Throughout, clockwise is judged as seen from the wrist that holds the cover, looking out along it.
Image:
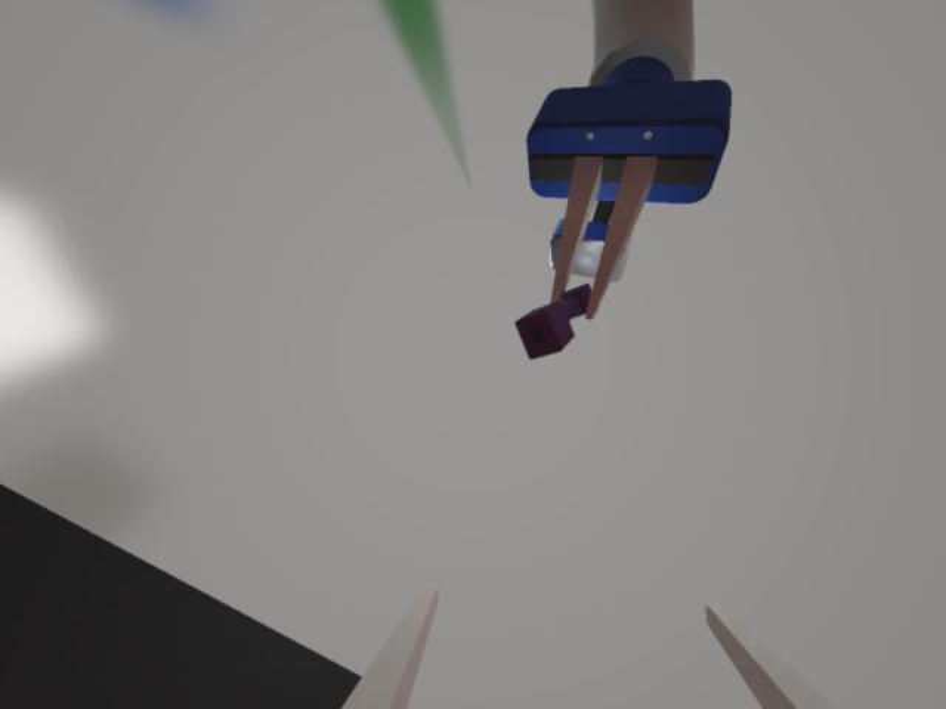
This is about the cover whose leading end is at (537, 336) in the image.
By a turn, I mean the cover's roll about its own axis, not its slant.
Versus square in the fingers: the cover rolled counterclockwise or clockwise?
clockwise
